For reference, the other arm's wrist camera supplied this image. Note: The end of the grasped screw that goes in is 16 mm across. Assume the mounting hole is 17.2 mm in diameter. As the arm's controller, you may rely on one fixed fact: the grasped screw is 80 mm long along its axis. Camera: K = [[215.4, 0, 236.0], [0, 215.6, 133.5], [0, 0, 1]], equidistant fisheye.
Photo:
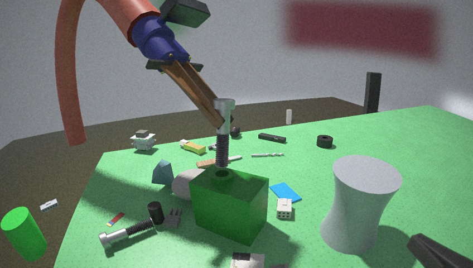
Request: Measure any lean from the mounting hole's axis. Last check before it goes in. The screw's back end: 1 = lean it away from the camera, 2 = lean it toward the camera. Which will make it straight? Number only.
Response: 2
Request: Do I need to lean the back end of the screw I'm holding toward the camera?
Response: Yes.
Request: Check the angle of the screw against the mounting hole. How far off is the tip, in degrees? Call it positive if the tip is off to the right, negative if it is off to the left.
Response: -6°
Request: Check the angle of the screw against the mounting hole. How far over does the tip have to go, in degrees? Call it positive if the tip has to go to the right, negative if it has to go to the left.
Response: +6°
